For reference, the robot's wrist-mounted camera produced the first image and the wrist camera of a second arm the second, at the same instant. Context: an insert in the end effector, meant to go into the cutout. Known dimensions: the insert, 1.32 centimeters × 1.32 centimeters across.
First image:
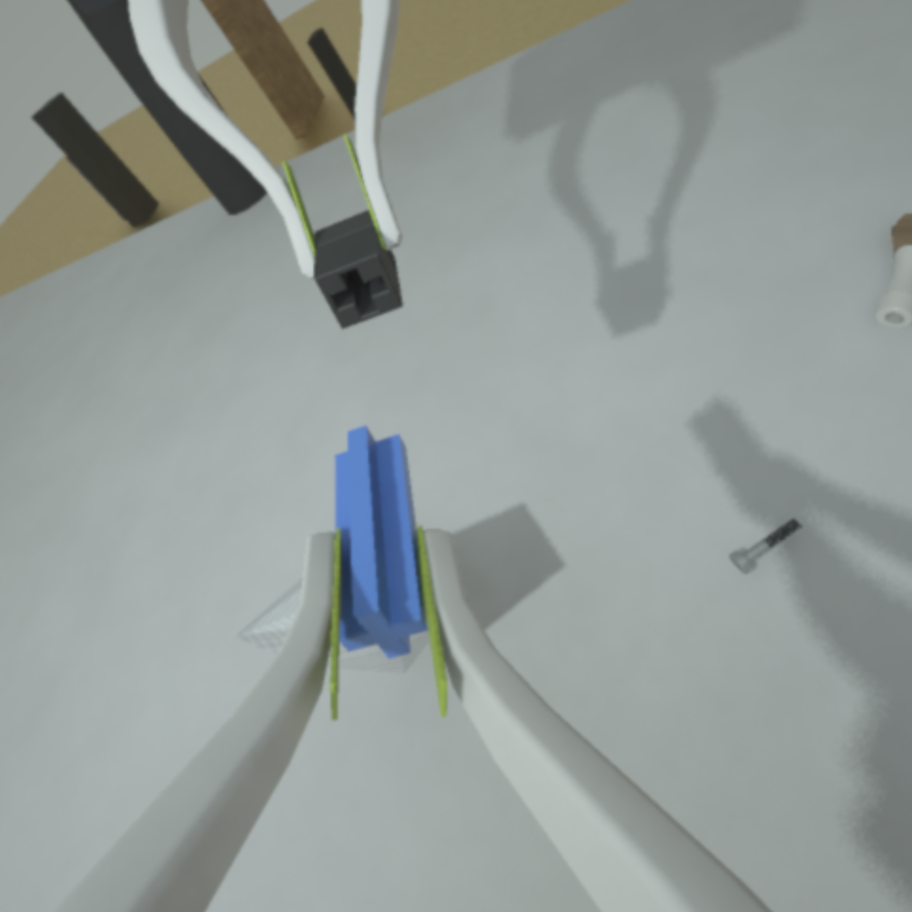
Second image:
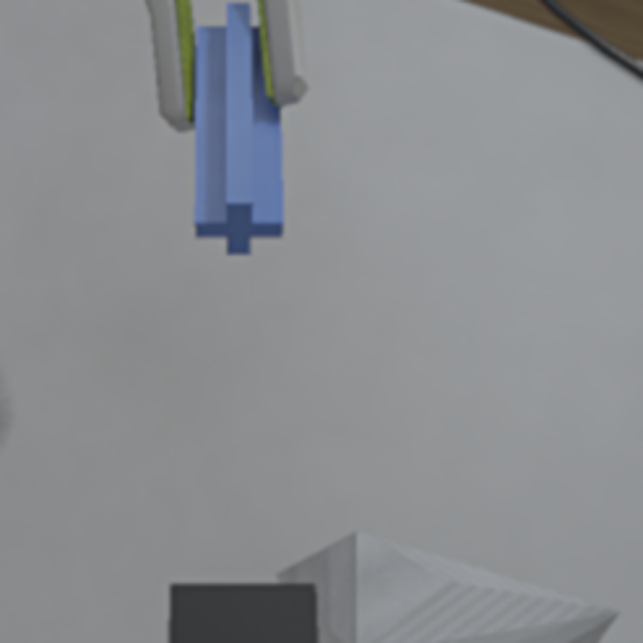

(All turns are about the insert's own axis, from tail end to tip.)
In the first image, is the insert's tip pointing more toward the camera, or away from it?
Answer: away

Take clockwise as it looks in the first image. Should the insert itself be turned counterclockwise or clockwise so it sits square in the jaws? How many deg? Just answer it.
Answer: 22° clockwise

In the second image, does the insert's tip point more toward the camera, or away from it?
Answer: toward

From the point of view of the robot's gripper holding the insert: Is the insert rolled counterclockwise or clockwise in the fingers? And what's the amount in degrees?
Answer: 22° counterclockwise

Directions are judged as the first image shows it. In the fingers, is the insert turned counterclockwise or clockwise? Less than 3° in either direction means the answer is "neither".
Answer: counterclockwise
